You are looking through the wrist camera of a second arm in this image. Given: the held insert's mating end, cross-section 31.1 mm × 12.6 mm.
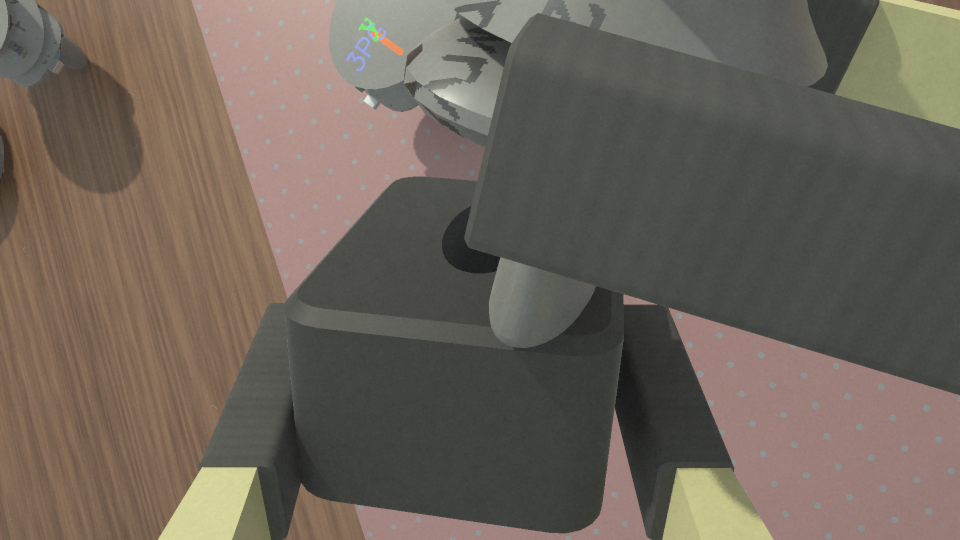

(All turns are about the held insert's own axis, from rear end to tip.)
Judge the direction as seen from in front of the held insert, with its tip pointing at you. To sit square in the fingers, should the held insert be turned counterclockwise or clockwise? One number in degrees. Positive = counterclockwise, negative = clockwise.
-11

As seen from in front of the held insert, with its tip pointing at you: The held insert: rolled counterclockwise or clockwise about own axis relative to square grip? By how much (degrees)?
11° counterclockwise

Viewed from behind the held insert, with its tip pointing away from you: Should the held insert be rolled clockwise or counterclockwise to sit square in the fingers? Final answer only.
Counterclockwise

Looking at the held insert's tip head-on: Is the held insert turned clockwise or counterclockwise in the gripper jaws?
Counterclockwise
